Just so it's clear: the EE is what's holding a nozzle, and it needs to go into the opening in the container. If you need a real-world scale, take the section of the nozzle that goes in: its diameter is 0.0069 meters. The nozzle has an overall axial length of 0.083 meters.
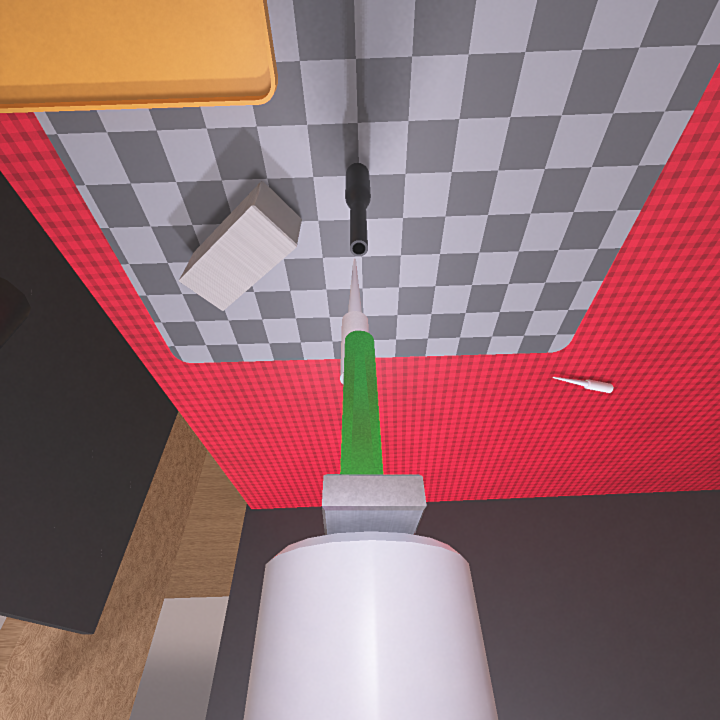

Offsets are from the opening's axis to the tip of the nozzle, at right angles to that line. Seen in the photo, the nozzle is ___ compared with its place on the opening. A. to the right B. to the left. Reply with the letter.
B
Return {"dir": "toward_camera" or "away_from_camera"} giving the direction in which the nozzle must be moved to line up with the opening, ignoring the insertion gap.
{"dir": "away_from_camera"}
